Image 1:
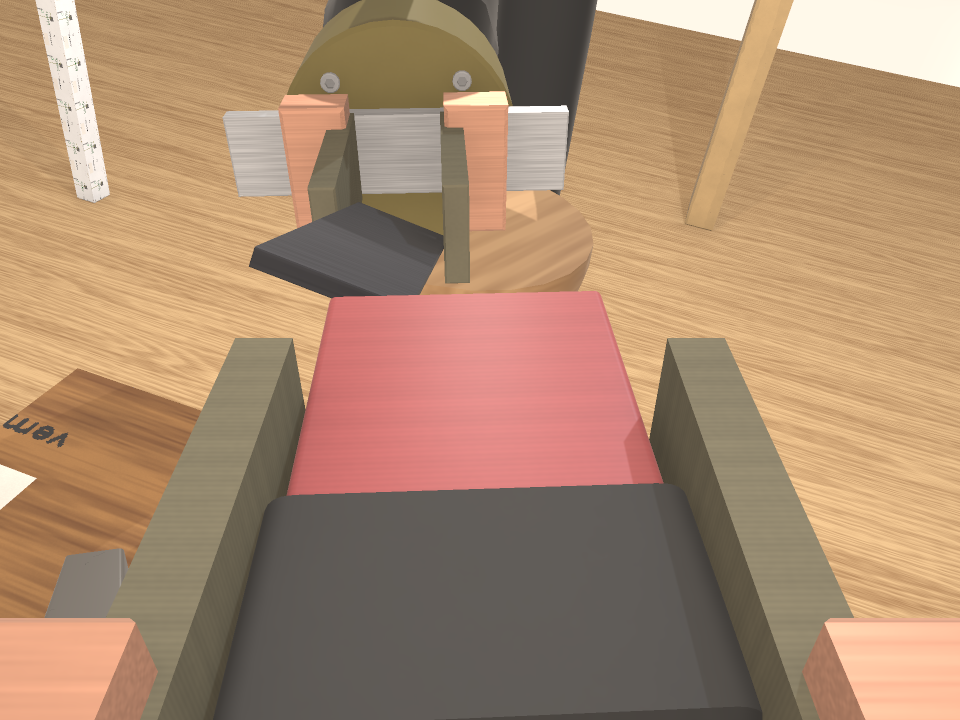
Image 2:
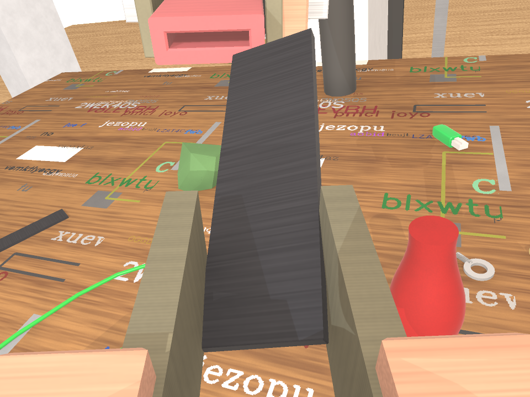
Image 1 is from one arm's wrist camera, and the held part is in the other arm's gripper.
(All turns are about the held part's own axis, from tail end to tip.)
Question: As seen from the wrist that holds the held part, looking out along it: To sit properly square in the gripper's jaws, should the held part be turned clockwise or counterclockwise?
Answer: clockwise
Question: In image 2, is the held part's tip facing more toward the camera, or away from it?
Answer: away
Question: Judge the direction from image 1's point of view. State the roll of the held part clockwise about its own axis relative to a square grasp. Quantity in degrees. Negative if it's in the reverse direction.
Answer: 22
